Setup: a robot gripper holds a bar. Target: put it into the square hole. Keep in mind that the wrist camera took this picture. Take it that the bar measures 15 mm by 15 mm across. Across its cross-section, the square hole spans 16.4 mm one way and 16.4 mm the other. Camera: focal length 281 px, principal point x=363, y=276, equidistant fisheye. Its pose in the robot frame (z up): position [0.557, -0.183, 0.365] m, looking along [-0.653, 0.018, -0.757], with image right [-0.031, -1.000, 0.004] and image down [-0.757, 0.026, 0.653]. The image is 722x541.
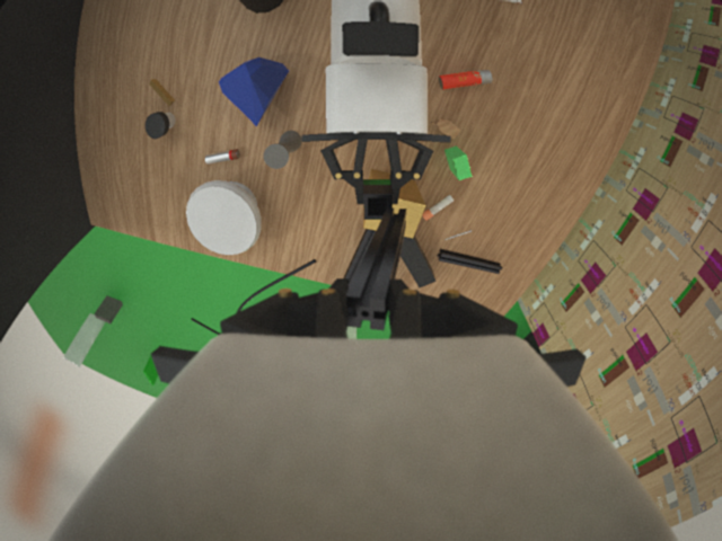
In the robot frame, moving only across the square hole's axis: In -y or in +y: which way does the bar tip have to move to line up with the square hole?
+y

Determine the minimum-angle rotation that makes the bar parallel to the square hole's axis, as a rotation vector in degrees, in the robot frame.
[12, -10, 0]

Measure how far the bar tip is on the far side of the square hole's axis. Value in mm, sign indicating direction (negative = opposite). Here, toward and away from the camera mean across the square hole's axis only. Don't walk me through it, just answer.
+5.0

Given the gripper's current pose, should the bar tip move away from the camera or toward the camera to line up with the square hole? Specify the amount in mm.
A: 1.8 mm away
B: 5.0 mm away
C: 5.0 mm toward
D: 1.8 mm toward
C

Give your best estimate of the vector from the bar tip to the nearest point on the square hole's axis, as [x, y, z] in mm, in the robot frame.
[2.8, 13.6, 0.0]

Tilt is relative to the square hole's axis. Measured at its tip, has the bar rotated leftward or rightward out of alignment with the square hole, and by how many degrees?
Rightward, 9.8°

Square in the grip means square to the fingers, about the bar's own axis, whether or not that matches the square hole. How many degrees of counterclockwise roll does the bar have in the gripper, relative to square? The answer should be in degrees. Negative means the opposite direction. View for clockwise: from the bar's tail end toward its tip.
+1.0

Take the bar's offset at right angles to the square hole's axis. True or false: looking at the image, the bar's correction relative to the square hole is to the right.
False

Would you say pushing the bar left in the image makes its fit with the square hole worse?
No

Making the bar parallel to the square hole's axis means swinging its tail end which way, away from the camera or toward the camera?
away

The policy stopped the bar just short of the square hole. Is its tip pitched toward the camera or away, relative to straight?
Its tip is pitched away from the camera.
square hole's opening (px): x=378, y=207
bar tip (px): x=396, y=217
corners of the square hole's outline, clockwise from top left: x=367, y=197, x=388, y=197, x=388, y=216, x=367, y=216
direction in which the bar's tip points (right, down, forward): [0.20, -0.49, 0.85]
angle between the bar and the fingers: 16.6°
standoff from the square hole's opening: 13.1 mm
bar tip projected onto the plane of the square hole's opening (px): x=395, y=209
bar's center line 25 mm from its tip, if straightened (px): x=400, y=234
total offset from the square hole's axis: 13.9 mm
